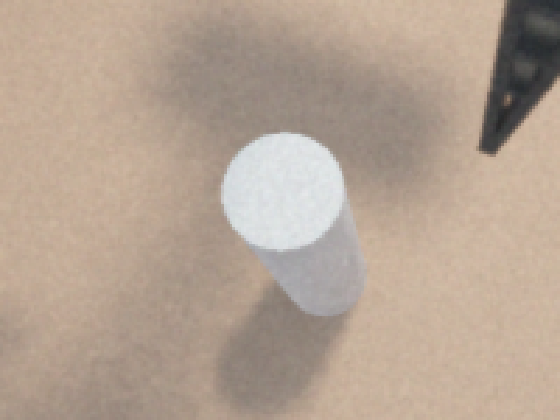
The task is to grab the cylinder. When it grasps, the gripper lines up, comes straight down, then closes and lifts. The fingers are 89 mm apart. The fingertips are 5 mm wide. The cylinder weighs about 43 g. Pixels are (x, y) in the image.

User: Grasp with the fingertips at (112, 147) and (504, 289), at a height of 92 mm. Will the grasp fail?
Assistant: No
